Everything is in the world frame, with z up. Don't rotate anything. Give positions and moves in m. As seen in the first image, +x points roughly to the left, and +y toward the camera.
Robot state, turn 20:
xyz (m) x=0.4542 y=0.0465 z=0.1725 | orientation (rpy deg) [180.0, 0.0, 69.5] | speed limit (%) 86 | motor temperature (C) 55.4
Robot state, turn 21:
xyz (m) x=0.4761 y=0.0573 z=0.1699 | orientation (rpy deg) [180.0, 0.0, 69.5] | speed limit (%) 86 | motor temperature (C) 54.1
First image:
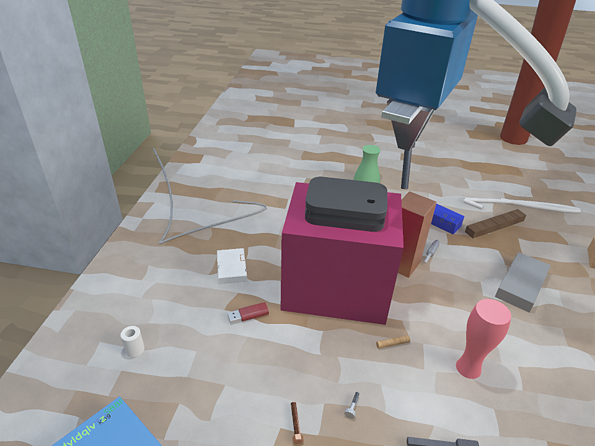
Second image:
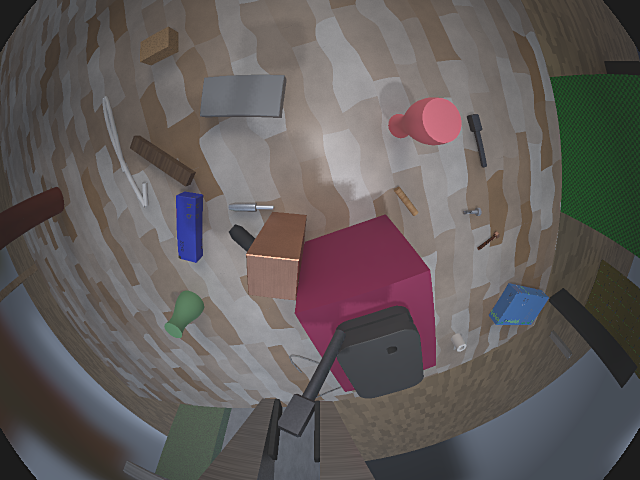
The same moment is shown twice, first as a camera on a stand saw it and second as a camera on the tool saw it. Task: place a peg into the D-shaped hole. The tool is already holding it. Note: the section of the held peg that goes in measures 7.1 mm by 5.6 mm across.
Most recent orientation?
[180.0, 0.0, 69.5]
